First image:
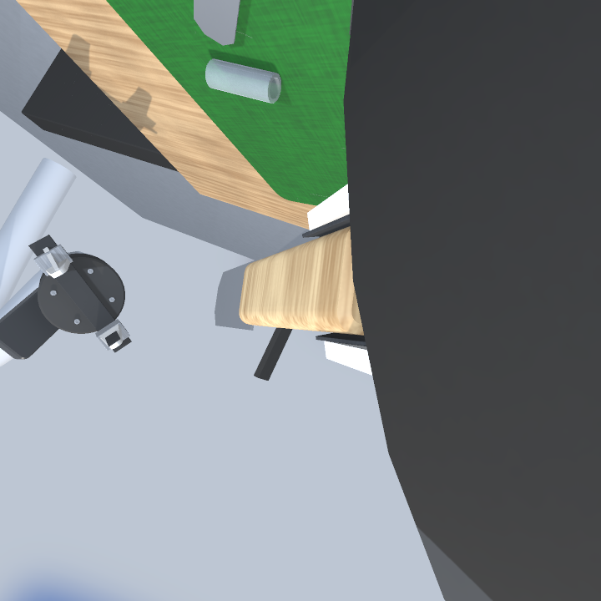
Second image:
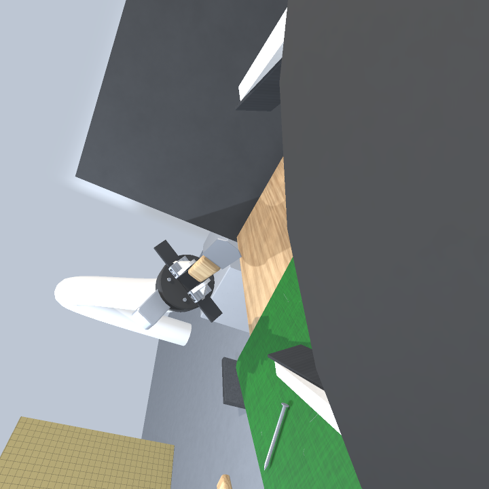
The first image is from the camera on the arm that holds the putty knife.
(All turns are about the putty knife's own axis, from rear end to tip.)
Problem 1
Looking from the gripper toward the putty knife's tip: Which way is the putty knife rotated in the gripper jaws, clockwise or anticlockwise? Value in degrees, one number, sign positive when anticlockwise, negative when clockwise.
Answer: -16

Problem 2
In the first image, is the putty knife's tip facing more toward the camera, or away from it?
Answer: Away
